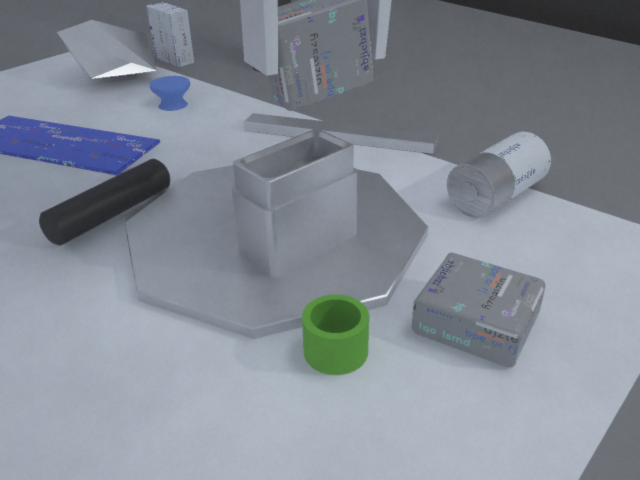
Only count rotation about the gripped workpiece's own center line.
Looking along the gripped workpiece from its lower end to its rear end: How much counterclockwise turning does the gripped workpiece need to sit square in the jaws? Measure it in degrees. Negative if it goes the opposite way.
-2
